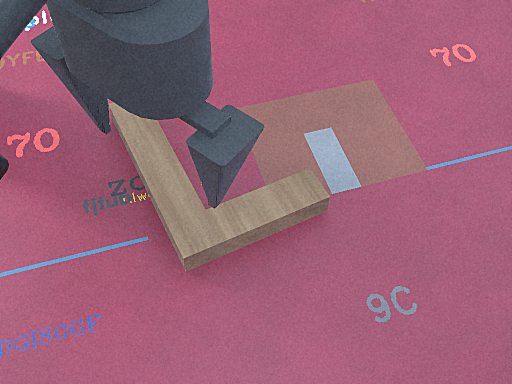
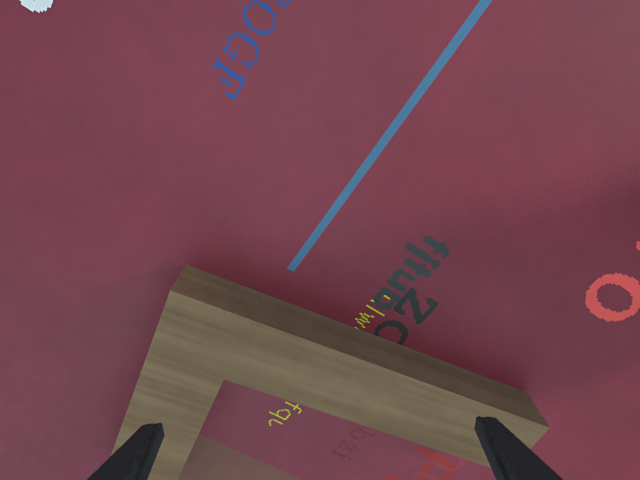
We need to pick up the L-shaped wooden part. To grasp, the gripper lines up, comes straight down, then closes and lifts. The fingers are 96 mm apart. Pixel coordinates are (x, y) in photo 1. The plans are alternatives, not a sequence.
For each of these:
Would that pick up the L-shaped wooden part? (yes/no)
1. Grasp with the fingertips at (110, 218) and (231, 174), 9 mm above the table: yes
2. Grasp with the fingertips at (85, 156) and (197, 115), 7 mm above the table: yes
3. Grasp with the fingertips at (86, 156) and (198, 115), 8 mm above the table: yes
